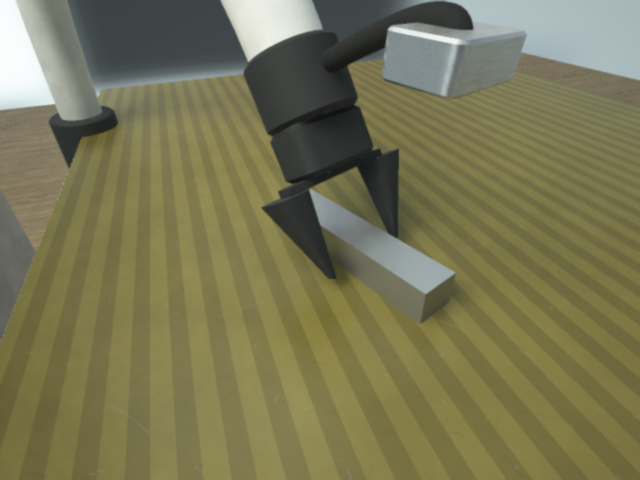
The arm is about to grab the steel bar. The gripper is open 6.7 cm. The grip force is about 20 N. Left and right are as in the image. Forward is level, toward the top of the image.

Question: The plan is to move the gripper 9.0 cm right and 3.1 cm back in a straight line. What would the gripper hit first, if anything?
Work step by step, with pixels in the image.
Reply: Path of the gripper's tip: (365, 257) to (496, 282)
Height above the table: 1.1 cm to 1.1 cm
After 4.0 cm, a finger hits the steel bar at (391, 289).
Answer: The steel bar
